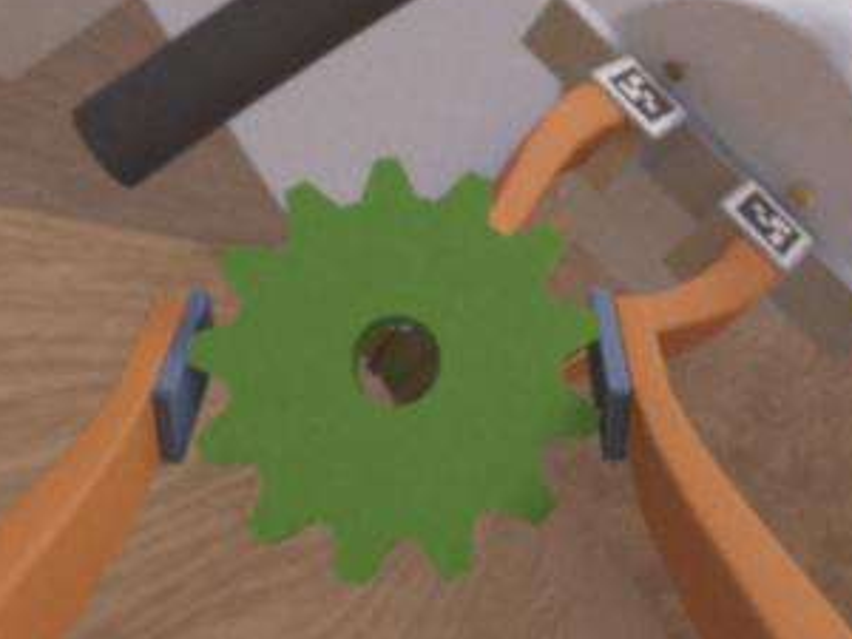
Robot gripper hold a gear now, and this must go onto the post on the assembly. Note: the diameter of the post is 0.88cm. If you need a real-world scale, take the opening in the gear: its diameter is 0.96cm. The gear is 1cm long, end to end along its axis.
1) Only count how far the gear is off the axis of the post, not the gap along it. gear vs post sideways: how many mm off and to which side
1.7 mm, left
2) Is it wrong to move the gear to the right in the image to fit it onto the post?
No
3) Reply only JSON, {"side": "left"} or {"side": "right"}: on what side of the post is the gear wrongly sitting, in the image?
{"side": "left"}
